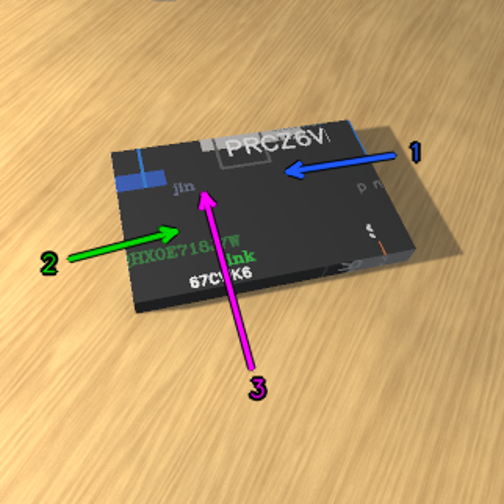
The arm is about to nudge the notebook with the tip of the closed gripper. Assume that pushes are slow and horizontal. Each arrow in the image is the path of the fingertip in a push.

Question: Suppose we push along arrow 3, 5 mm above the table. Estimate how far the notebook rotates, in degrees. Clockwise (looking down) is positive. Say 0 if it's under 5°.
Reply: 36
